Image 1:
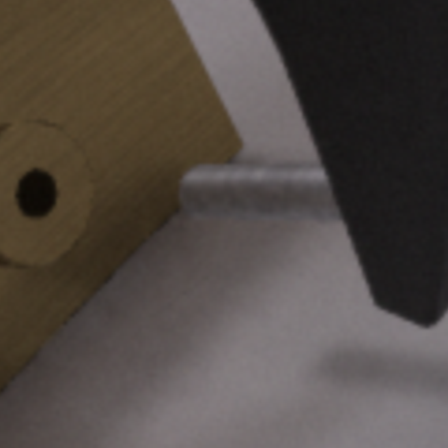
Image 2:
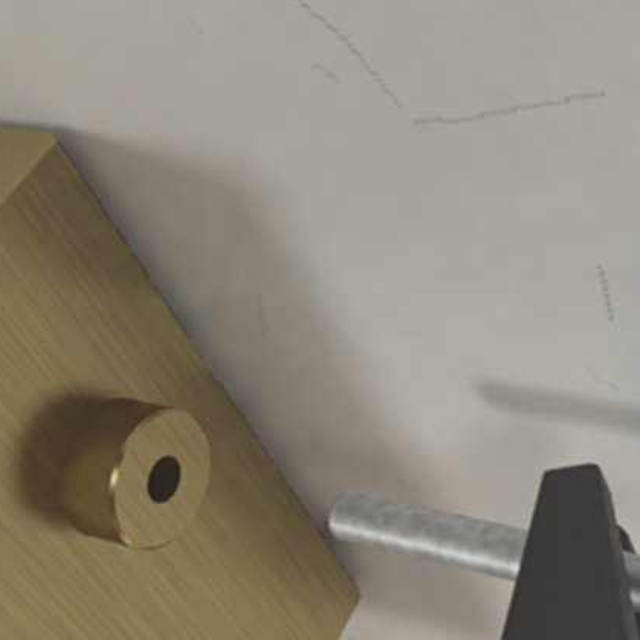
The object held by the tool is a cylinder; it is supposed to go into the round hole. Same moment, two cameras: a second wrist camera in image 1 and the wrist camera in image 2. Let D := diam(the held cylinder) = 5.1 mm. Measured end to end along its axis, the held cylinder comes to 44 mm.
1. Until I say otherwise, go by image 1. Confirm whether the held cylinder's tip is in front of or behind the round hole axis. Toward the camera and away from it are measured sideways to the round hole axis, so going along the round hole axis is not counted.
behind
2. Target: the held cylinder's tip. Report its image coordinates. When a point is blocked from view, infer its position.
[194, 192]
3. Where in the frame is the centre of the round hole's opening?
[36, 193]
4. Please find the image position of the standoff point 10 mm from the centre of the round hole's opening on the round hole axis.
[95, 191]
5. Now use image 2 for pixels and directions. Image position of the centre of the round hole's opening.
[164, 479]
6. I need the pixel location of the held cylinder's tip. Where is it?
[338, 513]
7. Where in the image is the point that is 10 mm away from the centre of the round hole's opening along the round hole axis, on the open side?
[233, 495]
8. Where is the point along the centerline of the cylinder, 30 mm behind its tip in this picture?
[595, 573]
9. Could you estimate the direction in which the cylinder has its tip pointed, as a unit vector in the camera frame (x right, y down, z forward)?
[-0.88, -0.08, 0.46]
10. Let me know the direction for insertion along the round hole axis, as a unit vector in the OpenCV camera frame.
[-0.88, -0.08, 0.46]
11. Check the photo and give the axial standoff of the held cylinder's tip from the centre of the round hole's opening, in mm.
24 mm
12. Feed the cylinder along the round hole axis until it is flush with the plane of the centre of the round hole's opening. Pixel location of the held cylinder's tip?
[166, 472]
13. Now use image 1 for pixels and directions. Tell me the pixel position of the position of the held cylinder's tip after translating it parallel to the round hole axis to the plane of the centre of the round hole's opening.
[41, 196]
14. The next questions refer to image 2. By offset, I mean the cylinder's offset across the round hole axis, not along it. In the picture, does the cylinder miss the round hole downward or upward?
It misses upward in the picture.
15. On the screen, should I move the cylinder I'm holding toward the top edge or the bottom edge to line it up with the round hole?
bottom
